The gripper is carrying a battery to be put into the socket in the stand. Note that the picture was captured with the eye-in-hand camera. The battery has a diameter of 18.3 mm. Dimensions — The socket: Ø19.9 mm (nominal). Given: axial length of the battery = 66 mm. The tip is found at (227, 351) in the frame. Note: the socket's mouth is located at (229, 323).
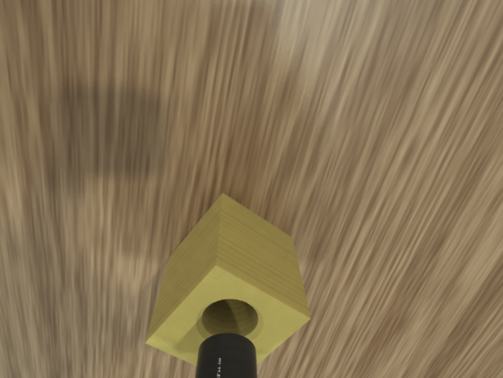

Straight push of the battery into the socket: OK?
Yes. It's lined up and straight, so slide it straight in.
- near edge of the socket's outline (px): (230, 302)
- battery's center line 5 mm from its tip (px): (226, 366)
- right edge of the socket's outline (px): (258, 324)
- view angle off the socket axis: 49 deg
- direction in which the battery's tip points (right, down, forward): [-0.02, -0.47, 0.88]
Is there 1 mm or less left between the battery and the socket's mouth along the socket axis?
no
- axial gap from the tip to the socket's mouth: 11.3 mm
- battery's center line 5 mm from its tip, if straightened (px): (226, 366)
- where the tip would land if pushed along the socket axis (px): (228, 323)
